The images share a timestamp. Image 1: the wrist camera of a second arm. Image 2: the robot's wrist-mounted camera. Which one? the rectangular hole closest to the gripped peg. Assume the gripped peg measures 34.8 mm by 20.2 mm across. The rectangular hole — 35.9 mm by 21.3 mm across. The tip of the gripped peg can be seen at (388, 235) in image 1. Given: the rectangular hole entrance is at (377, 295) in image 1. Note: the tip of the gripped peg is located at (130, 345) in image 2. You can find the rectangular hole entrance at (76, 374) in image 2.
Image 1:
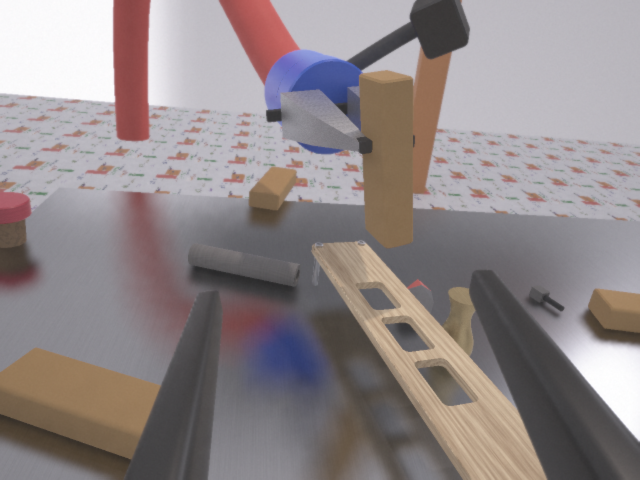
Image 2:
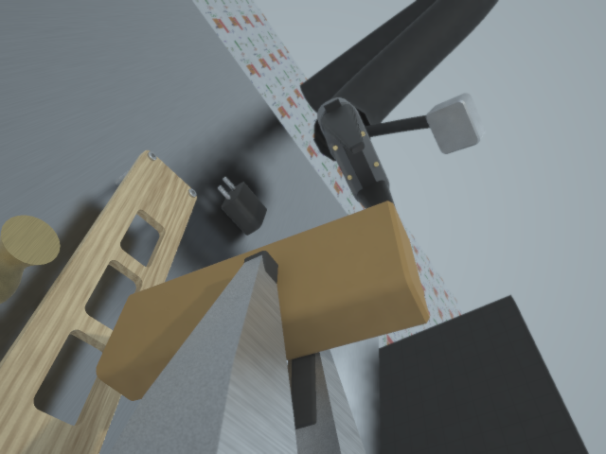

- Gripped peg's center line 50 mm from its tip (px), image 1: (386, 163)
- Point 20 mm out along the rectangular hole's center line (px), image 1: (382, 269)
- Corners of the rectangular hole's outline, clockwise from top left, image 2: (73, 326), (114, 350), (79, 428), (29, 405)
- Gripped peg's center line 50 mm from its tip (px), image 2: (250, 307)
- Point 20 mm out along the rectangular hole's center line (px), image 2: (106, 358)
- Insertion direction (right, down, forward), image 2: [-0.80, 0.46, 0.38]
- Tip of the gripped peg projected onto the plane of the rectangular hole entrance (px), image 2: (62, 383)
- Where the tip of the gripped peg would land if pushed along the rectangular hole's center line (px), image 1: (378, 290)

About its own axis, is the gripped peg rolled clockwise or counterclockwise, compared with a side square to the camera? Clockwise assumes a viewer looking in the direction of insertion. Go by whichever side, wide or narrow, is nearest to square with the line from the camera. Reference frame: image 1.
Counterclockwise

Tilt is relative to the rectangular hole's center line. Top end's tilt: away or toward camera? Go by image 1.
toward

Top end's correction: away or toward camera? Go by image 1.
away

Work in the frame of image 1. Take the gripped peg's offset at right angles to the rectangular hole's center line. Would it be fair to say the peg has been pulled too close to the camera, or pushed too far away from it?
pushed

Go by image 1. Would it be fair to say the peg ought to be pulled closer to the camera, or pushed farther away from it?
pulled

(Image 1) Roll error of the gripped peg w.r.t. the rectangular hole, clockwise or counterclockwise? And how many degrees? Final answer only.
Counterclockwise, 0.6°

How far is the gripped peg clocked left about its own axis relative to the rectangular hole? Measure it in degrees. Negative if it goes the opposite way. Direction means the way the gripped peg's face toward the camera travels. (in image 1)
-0.6

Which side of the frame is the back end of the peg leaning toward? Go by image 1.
Left
